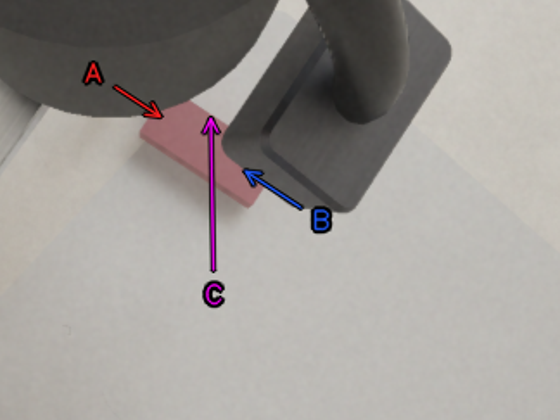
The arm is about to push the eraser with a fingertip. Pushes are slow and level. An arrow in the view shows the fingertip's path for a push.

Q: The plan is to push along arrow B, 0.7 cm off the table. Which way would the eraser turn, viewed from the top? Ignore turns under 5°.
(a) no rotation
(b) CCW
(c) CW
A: a
